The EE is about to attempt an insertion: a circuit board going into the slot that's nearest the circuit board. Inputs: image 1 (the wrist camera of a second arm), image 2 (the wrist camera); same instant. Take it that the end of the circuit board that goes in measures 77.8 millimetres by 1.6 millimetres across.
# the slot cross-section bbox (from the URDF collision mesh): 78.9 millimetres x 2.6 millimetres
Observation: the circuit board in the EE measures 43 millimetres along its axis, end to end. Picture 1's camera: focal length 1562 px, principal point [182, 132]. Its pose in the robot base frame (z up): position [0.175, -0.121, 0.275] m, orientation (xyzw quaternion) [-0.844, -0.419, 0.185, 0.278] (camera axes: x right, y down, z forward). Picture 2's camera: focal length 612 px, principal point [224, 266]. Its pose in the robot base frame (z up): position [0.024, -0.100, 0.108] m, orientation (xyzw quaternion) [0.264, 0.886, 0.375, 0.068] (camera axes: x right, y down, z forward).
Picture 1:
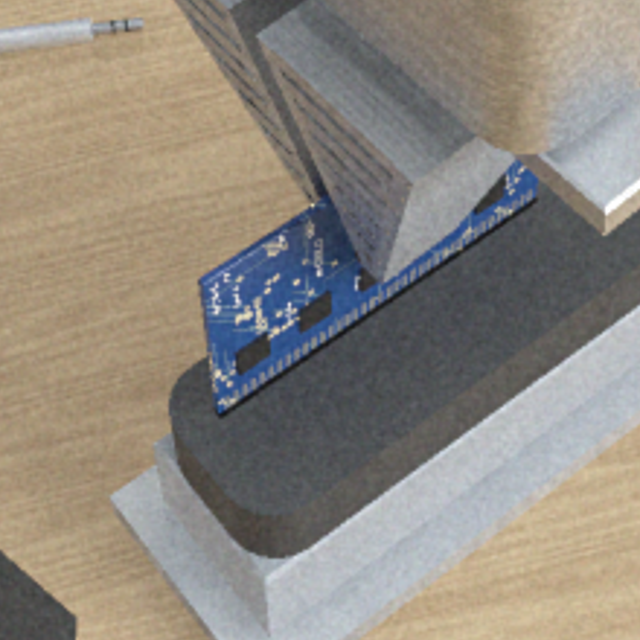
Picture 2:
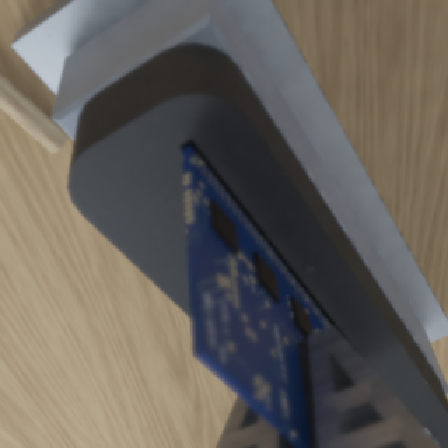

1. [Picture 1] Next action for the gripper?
It's lined up and straight, so slide it straight in.
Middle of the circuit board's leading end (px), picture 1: [381, 298]
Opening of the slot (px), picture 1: [382, 300]
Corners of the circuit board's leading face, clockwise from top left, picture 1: [221, 402], [523, 196], [528, 201], [227, 408]
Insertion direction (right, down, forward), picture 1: [0.08, 0.63, 0.78]
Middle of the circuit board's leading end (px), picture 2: [291, 280]
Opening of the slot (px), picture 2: [291, 276]
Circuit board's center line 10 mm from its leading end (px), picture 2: [299, 317]
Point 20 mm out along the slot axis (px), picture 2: [308, 354]
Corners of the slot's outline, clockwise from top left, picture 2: [181, 149], [194, 141], [366, 363], [357, 367]
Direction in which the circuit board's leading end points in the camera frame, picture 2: [-0.08, -0.70, 0.71]
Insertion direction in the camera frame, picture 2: [-0.08, -0.70, 0.71]
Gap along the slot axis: 1.3 mm
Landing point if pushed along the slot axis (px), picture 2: [290, 275]
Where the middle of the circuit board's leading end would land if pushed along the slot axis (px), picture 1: [381, 301]
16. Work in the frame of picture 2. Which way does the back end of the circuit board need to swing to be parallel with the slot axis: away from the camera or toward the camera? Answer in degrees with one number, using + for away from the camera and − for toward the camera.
0
